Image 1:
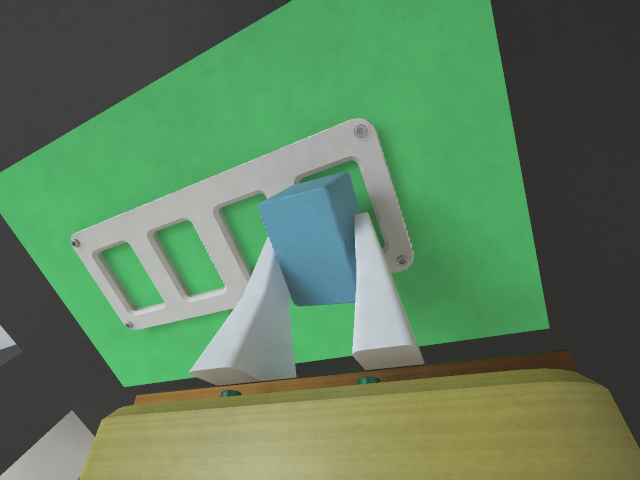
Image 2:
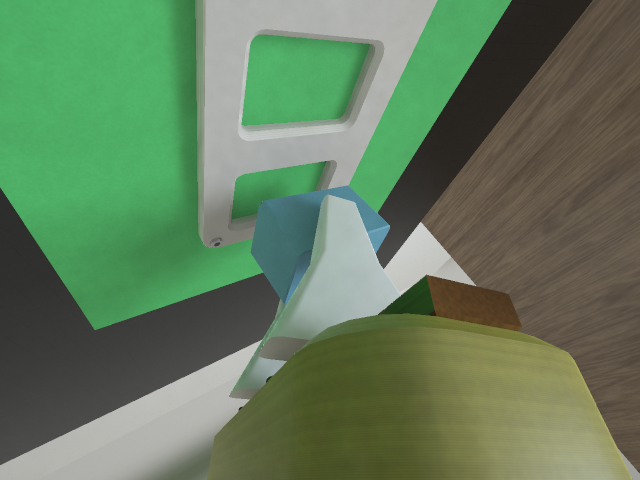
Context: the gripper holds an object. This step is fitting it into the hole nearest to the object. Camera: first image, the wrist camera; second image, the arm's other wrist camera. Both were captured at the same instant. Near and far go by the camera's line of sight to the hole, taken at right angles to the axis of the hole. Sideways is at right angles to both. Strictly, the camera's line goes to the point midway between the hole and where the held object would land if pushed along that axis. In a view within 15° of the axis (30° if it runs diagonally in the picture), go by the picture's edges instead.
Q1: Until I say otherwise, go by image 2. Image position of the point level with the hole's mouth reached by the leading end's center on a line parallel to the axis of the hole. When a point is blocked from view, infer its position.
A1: x=284, y=193
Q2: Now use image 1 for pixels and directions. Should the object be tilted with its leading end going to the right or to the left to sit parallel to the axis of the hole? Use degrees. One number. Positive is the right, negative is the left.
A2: -6
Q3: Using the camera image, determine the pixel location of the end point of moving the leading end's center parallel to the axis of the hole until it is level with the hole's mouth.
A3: x=338, y=216
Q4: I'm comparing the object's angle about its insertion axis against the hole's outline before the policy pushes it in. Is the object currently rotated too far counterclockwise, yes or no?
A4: No.
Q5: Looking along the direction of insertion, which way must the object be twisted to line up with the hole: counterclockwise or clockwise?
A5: counterclockwise
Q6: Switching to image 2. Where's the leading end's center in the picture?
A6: x=301, y=218
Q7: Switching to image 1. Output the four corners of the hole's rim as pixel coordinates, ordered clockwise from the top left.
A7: x=296, y=180, x=355, y=159, x=386, y=249, x=329, y=264
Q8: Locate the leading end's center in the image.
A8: x=332, y=227
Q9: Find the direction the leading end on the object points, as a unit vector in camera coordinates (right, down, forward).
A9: [0.35, -0.38, 0.86]
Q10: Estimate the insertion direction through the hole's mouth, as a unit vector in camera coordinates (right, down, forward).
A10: [0.23, -0.38, 0.90]
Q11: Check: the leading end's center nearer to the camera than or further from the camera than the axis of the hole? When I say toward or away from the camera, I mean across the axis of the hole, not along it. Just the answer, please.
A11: further
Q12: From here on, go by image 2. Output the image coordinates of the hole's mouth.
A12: x=283, y=196
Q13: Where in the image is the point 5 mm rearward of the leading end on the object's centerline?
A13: x=307, y=226
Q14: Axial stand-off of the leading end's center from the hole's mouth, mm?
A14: 14.2 mm
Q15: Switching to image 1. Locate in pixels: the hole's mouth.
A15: x=341, y=215
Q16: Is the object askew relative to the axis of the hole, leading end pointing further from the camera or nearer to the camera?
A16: nearer
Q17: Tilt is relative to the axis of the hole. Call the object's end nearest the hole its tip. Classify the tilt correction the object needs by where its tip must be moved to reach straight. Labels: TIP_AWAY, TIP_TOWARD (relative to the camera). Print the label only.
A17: TIP_AWAY
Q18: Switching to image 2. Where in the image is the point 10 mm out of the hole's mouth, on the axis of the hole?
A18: x=295, y=213
